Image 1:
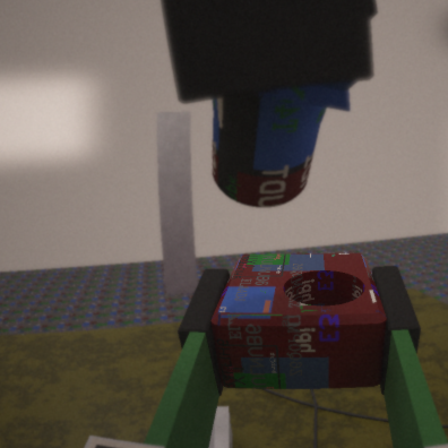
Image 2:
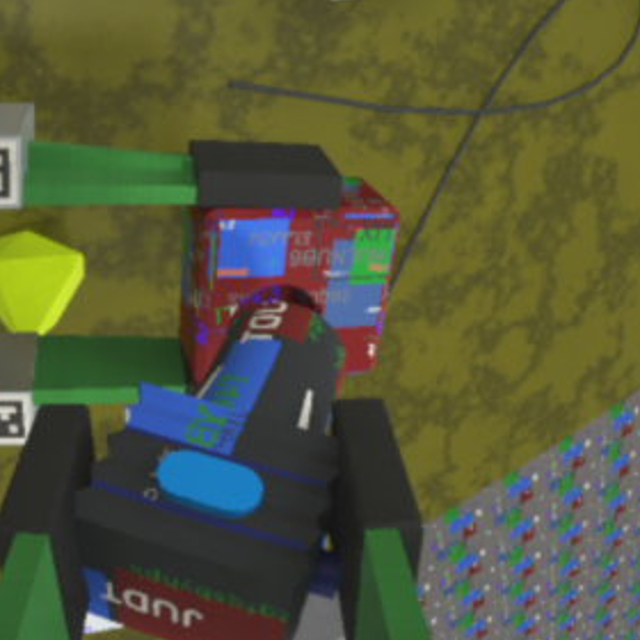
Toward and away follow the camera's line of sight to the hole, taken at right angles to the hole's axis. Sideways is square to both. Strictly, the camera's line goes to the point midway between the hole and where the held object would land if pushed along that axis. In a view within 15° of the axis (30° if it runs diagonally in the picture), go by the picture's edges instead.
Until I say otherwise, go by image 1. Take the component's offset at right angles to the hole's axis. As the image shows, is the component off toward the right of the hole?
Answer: No
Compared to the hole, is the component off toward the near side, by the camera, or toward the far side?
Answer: Toward the near side, 9 mm.
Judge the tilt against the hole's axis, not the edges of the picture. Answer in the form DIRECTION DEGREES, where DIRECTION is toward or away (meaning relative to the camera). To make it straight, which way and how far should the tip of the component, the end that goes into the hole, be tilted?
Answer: toward 32
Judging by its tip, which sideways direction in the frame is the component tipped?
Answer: Left
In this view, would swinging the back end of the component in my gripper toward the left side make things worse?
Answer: No
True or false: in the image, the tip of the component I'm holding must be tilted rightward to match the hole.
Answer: True
